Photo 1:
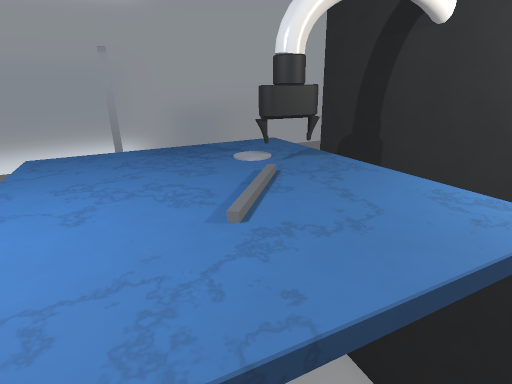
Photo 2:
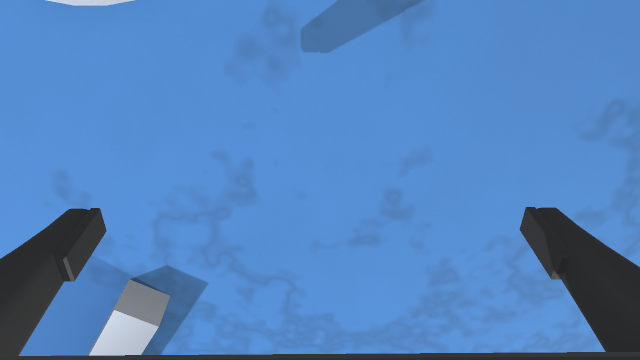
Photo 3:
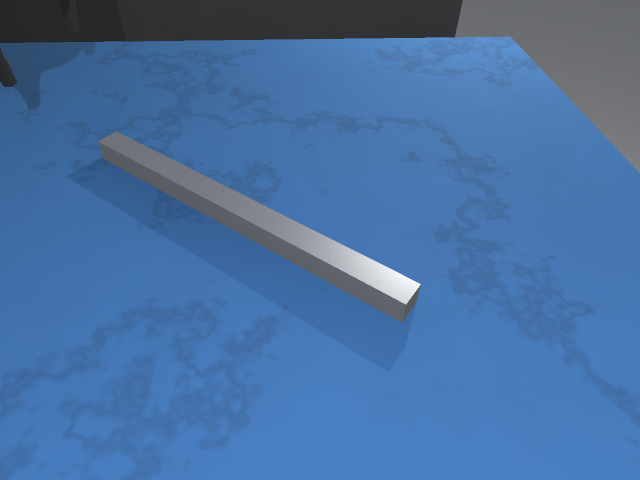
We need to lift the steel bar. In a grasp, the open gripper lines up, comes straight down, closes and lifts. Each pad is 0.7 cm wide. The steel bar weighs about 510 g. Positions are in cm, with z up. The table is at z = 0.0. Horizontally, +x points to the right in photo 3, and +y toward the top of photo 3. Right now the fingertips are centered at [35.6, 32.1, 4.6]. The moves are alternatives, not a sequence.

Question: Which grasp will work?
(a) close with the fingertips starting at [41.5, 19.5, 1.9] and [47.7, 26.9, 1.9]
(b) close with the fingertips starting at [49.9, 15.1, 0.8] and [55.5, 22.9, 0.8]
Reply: (b)

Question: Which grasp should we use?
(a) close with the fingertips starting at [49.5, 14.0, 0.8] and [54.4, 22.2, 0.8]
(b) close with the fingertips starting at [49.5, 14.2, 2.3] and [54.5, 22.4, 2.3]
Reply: (a)

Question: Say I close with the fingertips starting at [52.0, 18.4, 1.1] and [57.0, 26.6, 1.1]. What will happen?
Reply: A finger hits the steel bar on the way in.

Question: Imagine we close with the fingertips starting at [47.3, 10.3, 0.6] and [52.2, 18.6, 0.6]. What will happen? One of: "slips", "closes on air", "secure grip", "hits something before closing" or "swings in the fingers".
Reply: hits something before closing

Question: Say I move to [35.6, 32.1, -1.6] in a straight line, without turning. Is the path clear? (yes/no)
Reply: no

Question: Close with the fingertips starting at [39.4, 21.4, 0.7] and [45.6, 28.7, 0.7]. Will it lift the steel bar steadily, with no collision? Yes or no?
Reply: No

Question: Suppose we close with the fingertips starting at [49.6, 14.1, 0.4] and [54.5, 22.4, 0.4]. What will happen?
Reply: It's held firmly, and lifts cleanly.
